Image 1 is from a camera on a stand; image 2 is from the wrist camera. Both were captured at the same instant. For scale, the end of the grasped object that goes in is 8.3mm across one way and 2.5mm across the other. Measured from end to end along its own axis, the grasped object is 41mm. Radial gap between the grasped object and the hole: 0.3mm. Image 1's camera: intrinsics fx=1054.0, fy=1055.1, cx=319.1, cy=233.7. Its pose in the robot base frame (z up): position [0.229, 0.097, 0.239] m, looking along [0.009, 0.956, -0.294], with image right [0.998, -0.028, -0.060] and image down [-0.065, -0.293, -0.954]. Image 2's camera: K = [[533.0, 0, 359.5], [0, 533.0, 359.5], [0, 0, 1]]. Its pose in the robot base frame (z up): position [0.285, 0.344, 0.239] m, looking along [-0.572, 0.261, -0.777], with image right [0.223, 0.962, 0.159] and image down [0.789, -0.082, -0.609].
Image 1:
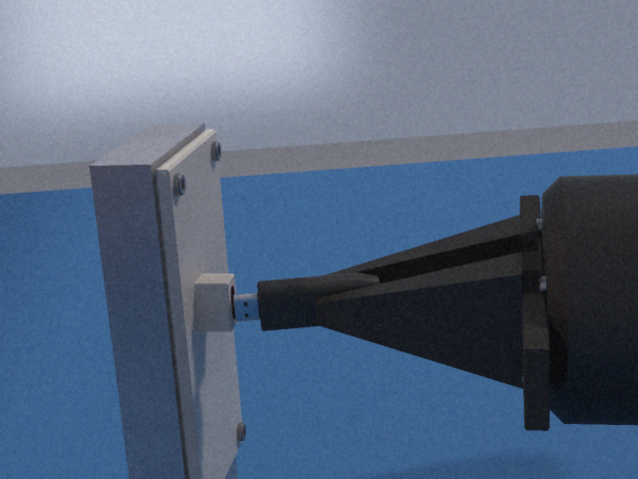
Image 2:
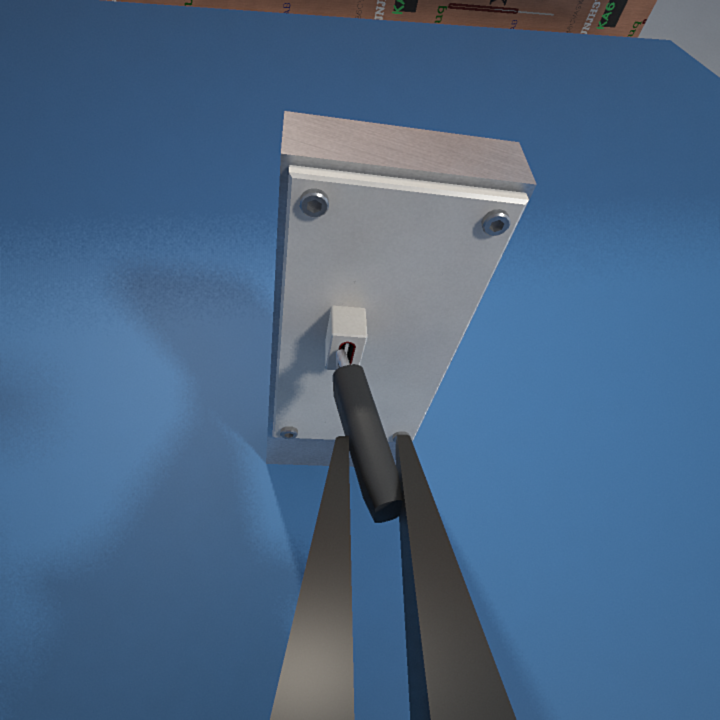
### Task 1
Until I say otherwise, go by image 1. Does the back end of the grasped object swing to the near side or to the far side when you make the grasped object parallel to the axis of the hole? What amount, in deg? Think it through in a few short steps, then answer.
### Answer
If it were straight, the grasped object would be seen about 76° from end-on
It's seen about 88° from end-on
Its back end leans 88 - 76 = 12° to the far side, so its tip points to the near side
Final answer: near side, 12°
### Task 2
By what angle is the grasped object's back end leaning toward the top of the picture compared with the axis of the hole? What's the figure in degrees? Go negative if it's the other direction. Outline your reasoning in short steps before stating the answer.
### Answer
Tip at [234, 308]
20 mm back along its center line: [305, 302]
If it were straight, that would be at [304, 308]
The difference has a component of 6.4 px toward the top of the picture
At about 3.59 px/mm, that's 6.4 / 3.59 = 1.8 mm
Its back end leans asin(1.8 / 20) = 5° that way, so its tip points toward the bottom of the picture
Final answer: 5
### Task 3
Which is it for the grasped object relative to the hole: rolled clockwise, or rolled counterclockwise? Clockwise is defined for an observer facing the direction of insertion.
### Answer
counterclockwise
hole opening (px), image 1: [233, 302]
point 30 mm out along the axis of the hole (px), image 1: [338, 302]
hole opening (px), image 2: [345, 354]
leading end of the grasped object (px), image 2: [340, 358]
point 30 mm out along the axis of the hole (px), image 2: [349, 463]
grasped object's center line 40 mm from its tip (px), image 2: [386, 507]
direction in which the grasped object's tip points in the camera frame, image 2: [-0.26, -0.78, 0.57]
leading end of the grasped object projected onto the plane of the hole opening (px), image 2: [340, 357]
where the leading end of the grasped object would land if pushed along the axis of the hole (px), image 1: [232, 308]
